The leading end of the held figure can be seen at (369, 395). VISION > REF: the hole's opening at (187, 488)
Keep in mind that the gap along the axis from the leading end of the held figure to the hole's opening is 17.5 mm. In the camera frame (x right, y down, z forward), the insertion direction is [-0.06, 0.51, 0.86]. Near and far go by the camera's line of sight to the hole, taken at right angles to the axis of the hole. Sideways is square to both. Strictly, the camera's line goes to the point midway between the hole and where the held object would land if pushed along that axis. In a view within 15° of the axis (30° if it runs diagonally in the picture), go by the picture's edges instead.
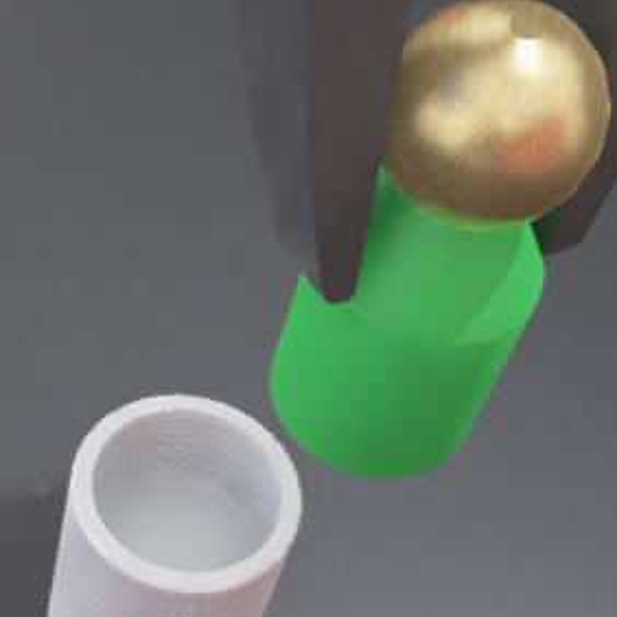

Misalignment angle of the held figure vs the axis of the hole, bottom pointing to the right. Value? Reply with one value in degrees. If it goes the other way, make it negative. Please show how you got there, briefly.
Bottom at (369, 395)
50 mm back along its center line: (520, 40)
If it were straight, that would be at (520, 40)
The difference has a component of 0.0 px to the right
At about 12.54 px/mm, that's 0.0 / 12.54 = 0.0 mm
Its tail end leans asin(0.0 / 50) = 0° that way
Final answer: 0
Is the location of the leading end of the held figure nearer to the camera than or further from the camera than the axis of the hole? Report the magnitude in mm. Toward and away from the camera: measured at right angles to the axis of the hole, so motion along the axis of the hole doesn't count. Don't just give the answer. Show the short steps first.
Bottom at (369, 395), hole at (187, 488)
Gap along the axis ≈ 17.5 mm
Pushed straight in, it lands at (333, 481)
Its miss has a component of 54.3 px further from the camera
Scale that way ≈ 7.2 px/mm
Offset = 54.3 / 7.2 = 7.5 mm
Final answer: further, 7.5 mm
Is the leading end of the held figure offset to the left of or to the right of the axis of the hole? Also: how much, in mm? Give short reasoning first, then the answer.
Bottom at (369, 395), hole at (187, 488)
Gap along the axis ≈ 17.5 mm
Pushed straight in, it lands at (333, 481)
Its miss has a component of 135.2 px to the right
Scale that way ≈ 8.75 px/mm
Offset = 135.2 / 8.75 = 15.5 mm
Final answer: right, 15.5 mm
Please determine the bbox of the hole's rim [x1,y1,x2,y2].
[91, 409, 282, 572]
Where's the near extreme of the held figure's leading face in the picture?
(345, 470)
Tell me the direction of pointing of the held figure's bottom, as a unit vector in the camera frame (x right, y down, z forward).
[-0.06, 0.51, 0.86]
